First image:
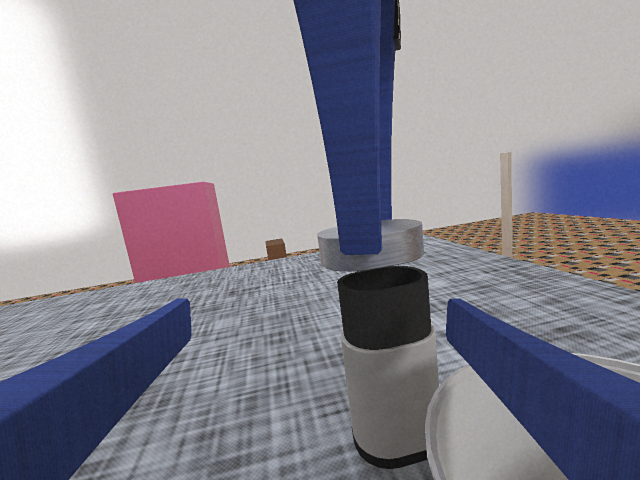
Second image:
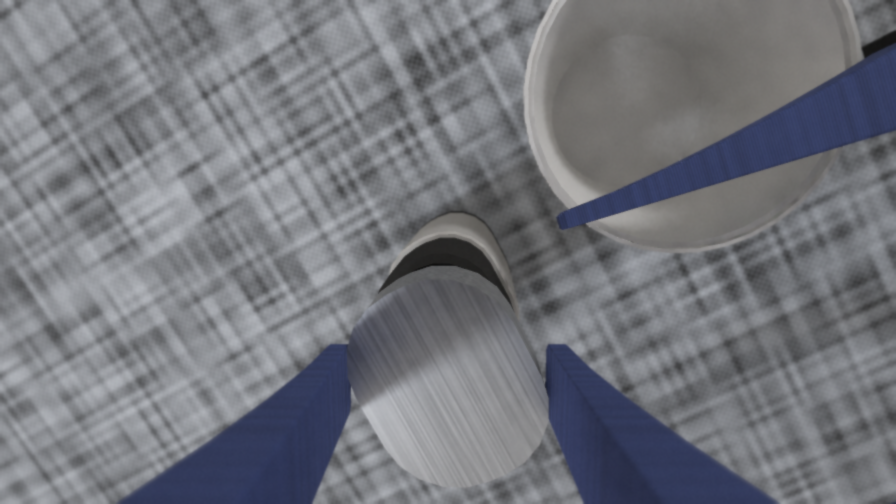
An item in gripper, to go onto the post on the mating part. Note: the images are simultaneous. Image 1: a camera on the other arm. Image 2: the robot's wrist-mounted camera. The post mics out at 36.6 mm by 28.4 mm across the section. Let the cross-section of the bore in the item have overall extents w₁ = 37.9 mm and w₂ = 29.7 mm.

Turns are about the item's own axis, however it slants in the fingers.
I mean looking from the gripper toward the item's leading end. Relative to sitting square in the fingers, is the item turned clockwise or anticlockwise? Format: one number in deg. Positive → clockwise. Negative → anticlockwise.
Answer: -28
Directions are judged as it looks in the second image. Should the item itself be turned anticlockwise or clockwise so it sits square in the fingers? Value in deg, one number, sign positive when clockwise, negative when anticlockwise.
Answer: 28
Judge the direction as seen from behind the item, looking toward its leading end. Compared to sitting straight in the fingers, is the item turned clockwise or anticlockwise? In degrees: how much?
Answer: Anticlockwise, 28 deg
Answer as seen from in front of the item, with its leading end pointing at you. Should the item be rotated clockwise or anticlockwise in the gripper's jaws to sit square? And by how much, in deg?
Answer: Anticlockwise, 28 deg
